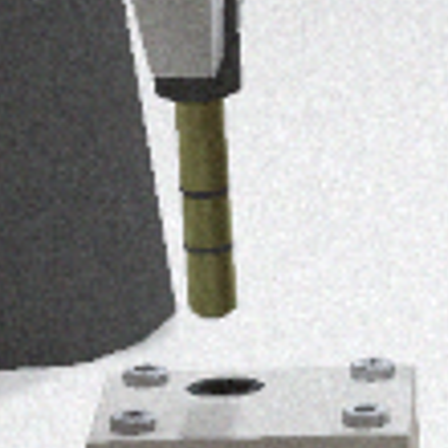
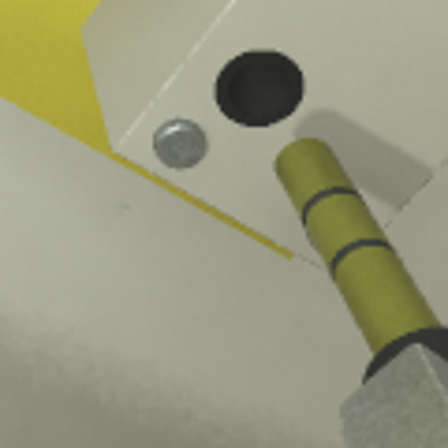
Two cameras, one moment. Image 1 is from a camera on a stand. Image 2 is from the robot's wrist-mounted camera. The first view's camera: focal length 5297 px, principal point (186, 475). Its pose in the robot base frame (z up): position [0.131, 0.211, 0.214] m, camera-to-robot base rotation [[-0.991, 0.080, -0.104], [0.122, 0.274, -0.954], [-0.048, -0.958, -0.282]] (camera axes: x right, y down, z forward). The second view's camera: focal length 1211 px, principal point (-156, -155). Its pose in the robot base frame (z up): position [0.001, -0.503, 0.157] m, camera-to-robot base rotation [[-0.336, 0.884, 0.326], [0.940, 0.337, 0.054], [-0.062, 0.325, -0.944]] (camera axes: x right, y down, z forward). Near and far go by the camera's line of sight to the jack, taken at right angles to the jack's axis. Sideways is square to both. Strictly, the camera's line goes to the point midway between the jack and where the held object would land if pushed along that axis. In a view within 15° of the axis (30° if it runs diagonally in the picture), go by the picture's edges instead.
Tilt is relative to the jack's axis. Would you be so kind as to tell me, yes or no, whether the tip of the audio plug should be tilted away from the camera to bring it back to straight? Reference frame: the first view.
No

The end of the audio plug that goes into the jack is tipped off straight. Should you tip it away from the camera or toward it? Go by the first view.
toward

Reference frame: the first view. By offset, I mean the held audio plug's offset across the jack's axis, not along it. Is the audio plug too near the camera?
Yes

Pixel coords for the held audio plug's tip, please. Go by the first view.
(213, 313)

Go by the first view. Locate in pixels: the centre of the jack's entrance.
(225, 387)

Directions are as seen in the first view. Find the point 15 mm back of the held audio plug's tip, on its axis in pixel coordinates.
(206, 202)

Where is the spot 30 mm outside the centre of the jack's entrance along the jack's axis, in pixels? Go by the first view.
(214, 160)

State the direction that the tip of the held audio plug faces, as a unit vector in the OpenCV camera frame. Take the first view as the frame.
[0.06, 0.93, 0.36]

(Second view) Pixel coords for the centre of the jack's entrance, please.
(259, 88)

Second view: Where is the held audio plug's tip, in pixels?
(301, 157)

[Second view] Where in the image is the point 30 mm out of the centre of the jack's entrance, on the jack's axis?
(345, 258)

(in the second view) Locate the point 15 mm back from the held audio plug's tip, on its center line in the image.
(357, 254)

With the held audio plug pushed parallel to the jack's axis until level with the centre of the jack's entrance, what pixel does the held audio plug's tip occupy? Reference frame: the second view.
(274, 105)

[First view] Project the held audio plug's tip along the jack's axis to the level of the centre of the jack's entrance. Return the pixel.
(217, 393)

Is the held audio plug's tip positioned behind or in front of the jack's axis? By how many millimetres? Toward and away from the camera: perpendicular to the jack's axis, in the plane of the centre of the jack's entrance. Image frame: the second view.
behind, 2.8 mm

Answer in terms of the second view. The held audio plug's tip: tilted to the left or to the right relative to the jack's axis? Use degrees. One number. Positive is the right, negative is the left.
-2

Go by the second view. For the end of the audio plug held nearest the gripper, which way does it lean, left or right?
right
